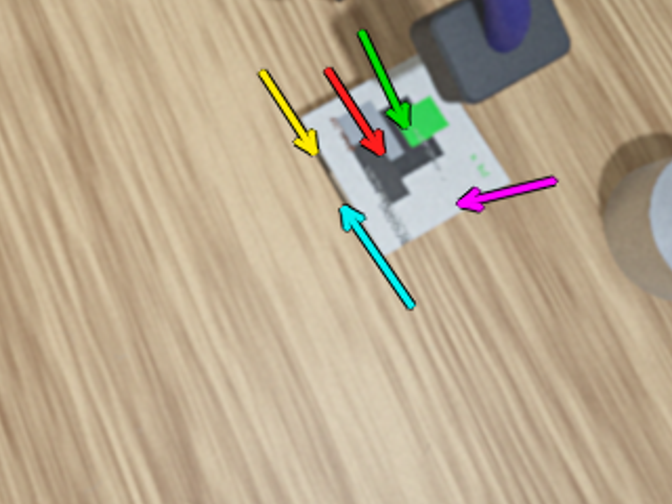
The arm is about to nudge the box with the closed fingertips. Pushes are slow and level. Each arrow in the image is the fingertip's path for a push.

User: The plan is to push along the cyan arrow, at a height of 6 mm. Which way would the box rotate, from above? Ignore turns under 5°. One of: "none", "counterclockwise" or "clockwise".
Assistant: clockwise
